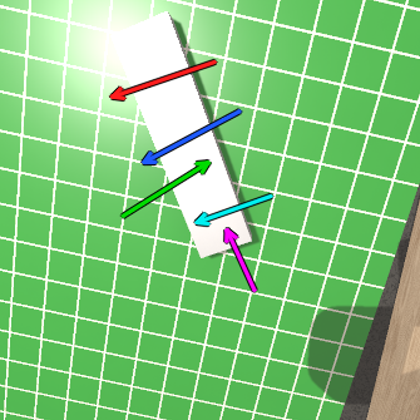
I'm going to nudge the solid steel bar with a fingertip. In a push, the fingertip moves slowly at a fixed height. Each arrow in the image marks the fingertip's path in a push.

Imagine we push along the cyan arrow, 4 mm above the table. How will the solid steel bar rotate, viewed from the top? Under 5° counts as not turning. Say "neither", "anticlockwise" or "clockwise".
clockwise
